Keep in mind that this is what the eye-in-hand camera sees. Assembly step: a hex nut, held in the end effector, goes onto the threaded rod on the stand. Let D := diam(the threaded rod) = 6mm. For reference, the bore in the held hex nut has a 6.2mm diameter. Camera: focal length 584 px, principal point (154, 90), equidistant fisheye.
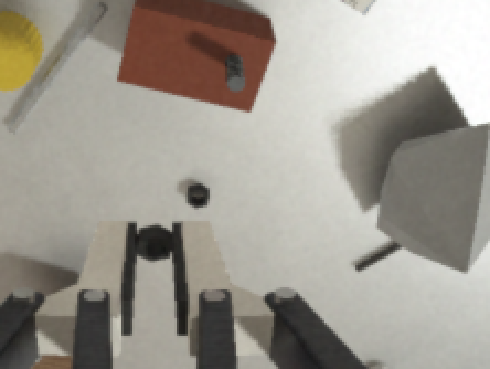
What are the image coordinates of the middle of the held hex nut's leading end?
(154, 236)

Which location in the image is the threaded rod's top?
(236, 84)

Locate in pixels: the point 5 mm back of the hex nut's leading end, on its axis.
(154, 249)

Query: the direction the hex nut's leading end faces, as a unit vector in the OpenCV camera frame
[0.00, -0.56, 0.83]

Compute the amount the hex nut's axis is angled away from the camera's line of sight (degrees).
48°

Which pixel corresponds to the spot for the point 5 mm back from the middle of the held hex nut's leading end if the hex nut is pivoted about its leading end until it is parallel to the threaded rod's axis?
(152, 248)

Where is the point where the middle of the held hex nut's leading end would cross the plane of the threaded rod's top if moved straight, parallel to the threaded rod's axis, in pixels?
(164, 146)

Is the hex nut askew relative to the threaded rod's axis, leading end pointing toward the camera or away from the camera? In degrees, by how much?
Unclear from this view: probably between 13° toward and 19° away. A closer look or another angle would help.

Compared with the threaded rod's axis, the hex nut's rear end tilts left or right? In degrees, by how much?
Unclear from this view: somewhere between 24° left and 9° right. A closer look or another angle would help.

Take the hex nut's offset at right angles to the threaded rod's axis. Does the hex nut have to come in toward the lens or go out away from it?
in

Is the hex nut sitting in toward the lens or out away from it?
out
